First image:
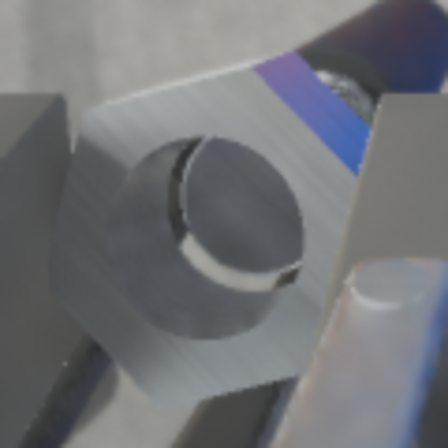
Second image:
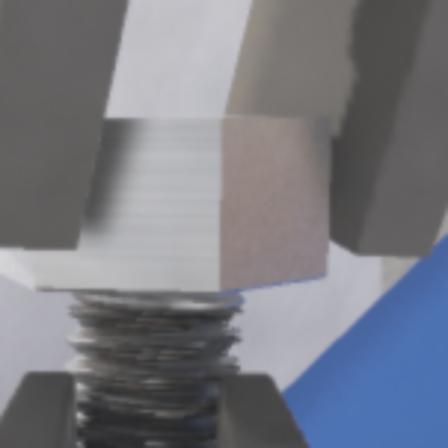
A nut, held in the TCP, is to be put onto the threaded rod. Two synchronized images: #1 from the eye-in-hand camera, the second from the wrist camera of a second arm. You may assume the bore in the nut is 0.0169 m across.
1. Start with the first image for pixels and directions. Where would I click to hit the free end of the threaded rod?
x=259, y=196
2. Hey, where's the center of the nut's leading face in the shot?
x=253, y=200
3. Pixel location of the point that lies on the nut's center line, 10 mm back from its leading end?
x=219, y=227
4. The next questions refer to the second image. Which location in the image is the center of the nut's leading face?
x=156, y=275
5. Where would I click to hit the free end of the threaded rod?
x=157, y=287
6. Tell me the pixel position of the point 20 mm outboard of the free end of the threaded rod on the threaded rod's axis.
x=172, y=56
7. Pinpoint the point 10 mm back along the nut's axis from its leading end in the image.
x=156, y=159
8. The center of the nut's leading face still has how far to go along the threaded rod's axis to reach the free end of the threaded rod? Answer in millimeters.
1.1 mm
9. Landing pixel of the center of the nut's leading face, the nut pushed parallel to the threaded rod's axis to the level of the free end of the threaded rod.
x=155, y=288
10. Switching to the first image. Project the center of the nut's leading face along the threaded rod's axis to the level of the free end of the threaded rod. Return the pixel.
x=256, y=198
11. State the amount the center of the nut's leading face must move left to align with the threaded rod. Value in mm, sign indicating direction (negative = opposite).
-0.3
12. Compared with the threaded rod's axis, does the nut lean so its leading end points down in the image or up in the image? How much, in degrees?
0°
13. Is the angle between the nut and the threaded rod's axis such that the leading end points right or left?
Right
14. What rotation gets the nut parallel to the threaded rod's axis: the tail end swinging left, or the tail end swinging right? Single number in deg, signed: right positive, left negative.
4
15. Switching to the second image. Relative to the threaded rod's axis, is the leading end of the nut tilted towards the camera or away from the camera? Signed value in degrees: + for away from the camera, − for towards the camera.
2
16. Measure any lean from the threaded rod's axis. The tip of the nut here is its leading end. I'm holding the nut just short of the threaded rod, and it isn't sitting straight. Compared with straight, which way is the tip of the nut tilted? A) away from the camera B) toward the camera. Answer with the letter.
A
